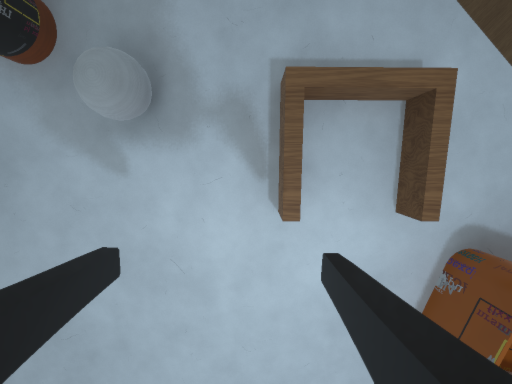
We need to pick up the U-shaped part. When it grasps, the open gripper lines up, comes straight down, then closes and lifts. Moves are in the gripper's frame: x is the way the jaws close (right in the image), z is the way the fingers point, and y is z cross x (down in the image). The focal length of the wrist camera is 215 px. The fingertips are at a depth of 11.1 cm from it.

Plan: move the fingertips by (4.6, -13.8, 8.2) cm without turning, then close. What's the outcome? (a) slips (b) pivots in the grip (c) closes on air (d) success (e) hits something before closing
c

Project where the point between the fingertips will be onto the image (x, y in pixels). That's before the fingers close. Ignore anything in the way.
(294, 57)
